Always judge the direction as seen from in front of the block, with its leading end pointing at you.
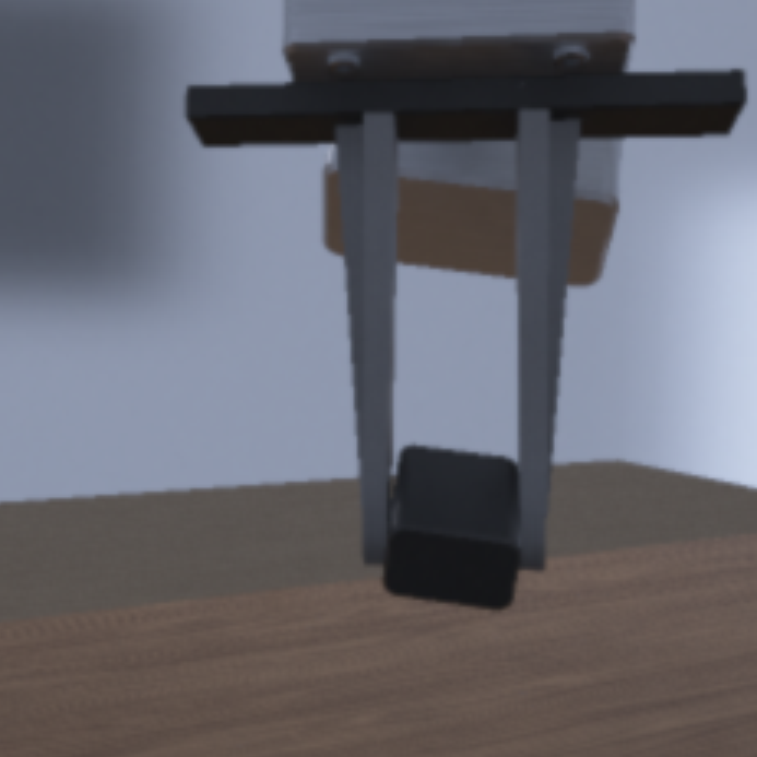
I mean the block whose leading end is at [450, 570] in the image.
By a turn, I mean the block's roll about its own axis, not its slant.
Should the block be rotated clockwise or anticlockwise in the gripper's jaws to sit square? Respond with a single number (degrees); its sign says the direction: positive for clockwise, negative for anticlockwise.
-7
